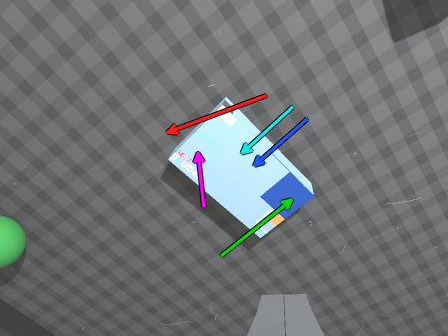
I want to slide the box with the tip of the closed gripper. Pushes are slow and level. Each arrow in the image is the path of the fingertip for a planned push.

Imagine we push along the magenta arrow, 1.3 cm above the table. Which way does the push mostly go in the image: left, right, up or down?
up

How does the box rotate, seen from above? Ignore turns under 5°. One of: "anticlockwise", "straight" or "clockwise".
clockwise
